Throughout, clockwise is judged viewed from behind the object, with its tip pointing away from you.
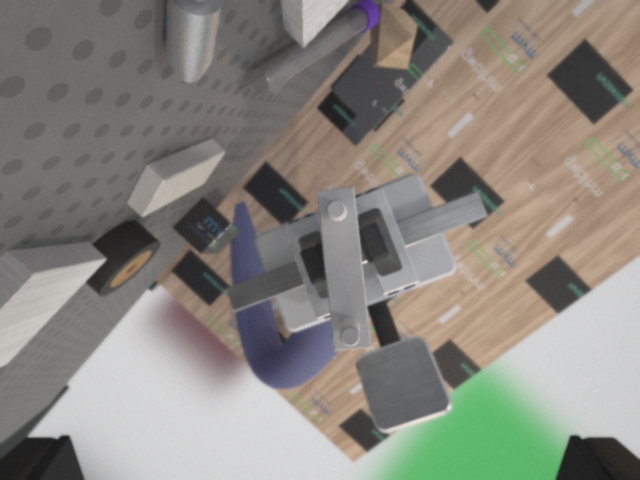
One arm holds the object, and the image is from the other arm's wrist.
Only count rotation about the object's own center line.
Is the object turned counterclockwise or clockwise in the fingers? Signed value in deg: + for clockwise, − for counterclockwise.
-15
